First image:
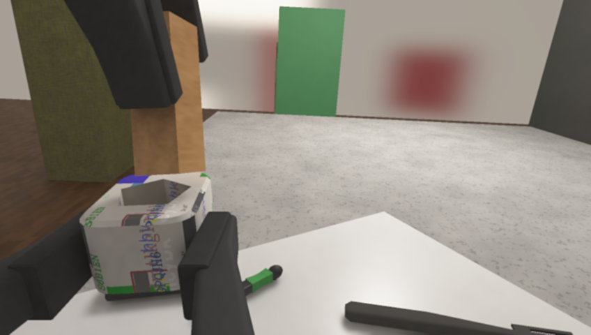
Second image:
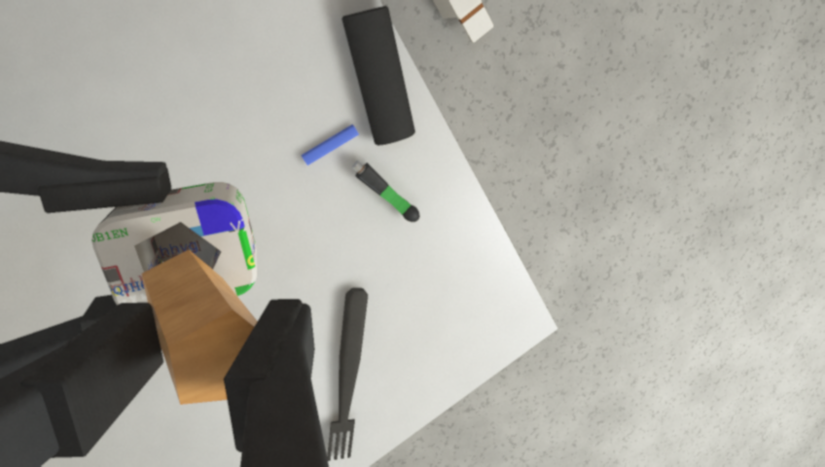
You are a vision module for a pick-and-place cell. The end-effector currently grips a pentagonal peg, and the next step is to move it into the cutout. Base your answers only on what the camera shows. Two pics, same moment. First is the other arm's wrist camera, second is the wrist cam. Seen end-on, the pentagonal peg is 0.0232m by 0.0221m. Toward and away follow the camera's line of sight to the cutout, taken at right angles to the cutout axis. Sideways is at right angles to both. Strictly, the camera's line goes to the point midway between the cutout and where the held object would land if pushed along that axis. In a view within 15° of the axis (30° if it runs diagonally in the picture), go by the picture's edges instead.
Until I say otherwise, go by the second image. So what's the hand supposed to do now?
Swing the pentagonal peg's rear end 14° left and 10° farther from the camera, pivoting on its leading end. Turn it 6° counterclockwise, as seen from its rear end. Move the pentagonal peg 3.5 mm left and 5.5 mm closer to the camera. Then slide it straight in.
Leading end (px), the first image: (169, 173)
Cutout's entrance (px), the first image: (153, 192)
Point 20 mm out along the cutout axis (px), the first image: (144, 136)
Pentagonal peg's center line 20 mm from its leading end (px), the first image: (165, 115)
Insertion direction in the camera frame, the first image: [0.00, 0.95, 0.33]
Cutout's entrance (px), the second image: (178, 260)
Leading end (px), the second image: (181, 287)
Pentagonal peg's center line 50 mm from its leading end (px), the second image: (221, 358)
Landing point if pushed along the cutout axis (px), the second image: (184, 278)
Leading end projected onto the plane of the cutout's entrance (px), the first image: (172, 191)
